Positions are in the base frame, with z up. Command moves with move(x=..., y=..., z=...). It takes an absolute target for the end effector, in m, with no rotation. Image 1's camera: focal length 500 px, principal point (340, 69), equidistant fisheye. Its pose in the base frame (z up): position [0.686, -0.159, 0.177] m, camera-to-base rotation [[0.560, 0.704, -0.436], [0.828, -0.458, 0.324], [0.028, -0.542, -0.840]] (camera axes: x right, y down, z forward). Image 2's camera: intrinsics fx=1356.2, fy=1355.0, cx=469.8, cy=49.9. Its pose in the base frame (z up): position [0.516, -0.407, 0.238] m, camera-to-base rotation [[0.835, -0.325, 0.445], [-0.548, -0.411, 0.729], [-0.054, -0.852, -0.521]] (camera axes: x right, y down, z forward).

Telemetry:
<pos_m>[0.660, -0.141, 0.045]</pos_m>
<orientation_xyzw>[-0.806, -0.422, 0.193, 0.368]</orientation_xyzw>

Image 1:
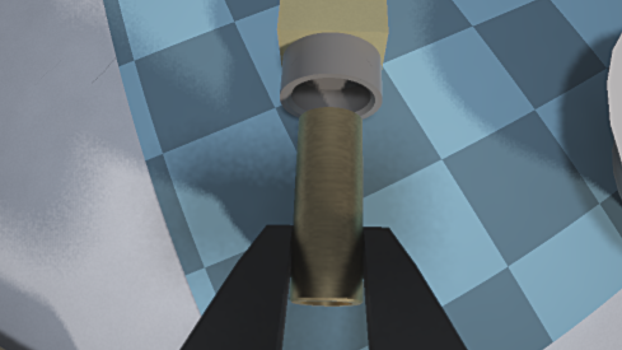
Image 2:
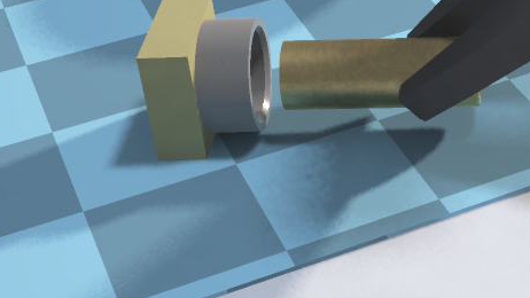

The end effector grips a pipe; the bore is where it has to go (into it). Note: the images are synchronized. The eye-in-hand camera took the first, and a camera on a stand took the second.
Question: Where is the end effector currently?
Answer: [0.660, -0.141, 0.045]
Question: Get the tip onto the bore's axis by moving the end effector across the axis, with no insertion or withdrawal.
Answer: move(x=0.660, y=-0.141, z=0.046)
